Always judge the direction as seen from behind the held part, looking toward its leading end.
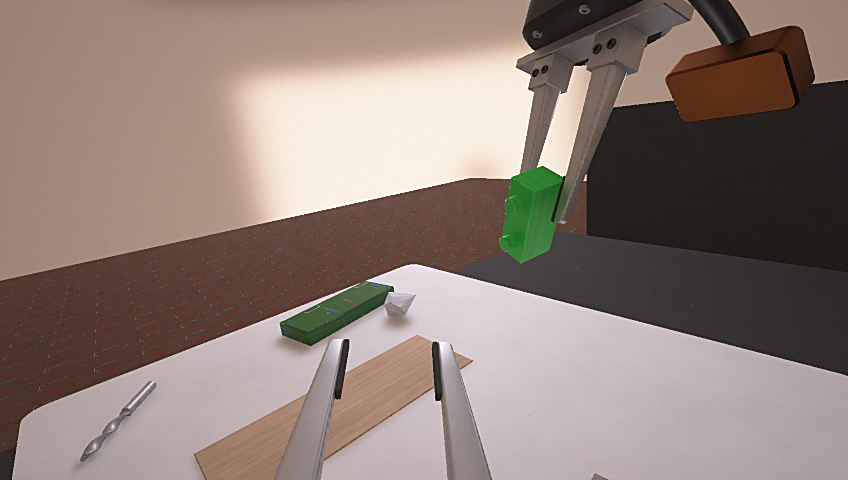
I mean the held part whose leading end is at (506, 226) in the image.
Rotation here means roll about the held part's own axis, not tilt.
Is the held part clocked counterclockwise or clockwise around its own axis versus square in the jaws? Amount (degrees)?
Counterclockwise, 28°

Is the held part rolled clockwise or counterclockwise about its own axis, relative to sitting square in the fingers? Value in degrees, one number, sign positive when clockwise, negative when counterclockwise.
-28
